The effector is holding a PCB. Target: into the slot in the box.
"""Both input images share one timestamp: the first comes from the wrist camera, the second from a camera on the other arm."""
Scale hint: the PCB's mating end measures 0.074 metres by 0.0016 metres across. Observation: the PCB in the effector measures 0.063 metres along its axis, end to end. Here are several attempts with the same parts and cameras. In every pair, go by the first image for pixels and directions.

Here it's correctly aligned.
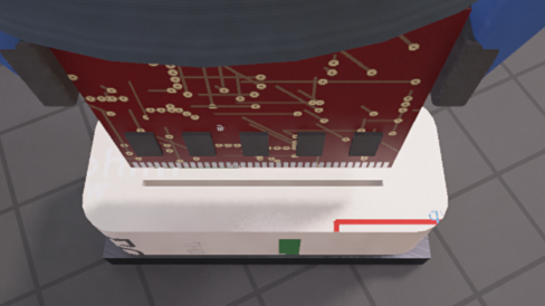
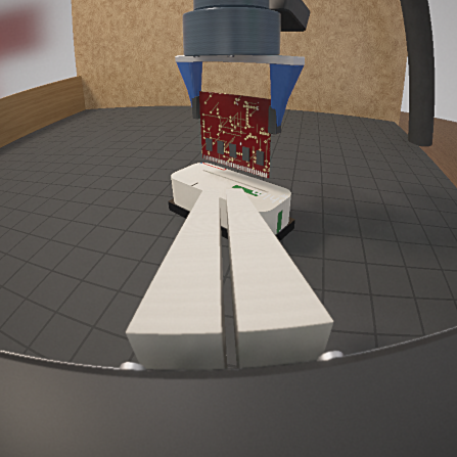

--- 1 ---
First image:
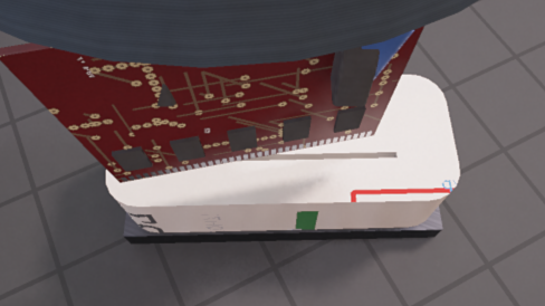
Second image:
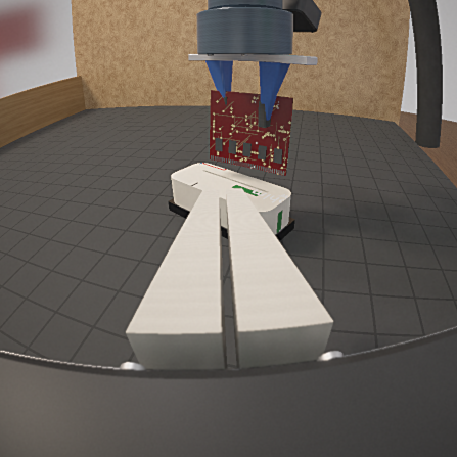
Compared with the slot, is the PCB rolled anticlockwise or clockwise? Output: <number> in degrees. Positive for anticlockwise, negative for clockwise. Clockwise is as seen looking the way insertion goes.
10

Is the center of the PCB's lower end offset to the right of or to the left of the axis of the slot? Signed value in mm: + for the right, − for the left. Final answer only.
-9.4

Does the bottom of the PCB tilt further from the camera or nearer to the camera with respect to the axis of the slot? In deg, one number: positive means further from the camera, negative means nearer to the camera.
4

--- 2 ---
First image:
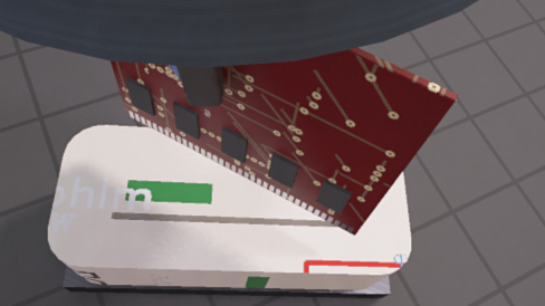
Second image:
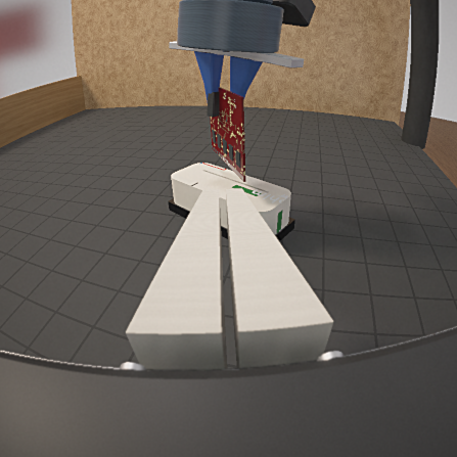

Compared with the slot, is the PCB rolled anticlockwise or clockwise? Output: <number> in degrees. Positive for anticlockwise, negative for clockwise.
-28

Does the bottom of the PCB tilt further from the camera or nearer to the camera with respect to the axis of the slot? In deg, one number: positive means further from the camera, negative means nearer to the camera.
-3
